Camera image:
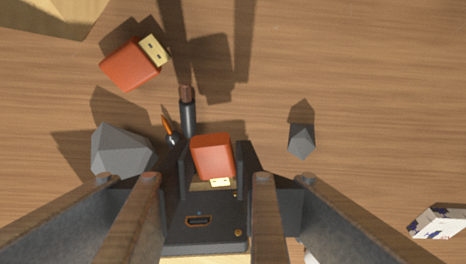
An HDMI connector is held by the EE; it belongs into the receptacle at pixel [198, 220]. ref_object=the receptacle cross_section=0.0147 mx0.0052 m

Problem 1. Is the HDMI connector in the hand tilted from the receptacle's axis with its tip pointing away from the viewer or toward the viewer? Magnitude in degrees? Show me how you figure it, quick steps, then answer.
Tip at (221, 182)
30 mm back along its center line: (210, 143)
If it were straight, that would be at (216, 143)
The difference has a component of 1.1 px away from the viewer
At about 1.37 px/mm, that's 1.1 / 1.37 = 0.8 mm
Its tail end leans asin(0.8 / 30) = 2° that way, so its tip points toward the viewer
Final answer: 2° toward
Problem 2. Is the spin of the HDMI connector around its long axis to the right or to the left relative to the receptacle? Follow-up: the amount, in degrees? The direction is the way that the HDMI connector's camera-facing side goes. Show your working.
Across its tip, its midline runs from (209, 183) to (233, 181)
Matched to the receptacle, that would run from (209, 184) to (233, 181)
So it's rolled about 1° to the left
Final answer: 1° left
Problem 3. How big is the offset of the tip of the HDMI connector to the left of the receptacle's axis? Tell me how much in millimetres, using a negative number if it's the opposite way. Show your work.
Tip at (221, 182), receptacle at (198, 220)
Gap along the axis ≈ 30.1 mm
Pushed straight in, it lands at (225, 212)
Its miss has a component of 27.9 px to the right
Scale that way ≈ 1.58 px/mm
Offset = 27.9 / 1.58 = 17.7 mm
Final answer: -17.7
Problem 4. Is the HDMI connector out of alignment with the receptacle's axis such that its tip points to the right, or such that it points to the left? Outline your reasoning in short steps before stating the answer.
Tip at (221, 182)
30 mm back along its center line: (210, 143)
If it were straight, that would be at (216, 143)
The difference has a component of 5.4 px to the left
At about 2.05 px/mm, that's 5.4 / 2.05 = 2.6 mm
Its tail end leans asin(2.6 / 30) = 5° that way, so its tip points to the right
Final answer: Right
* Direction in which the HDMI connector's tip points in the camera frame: [0.16, 0.77, 0.62]
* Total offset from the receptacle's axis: 17.8 mm
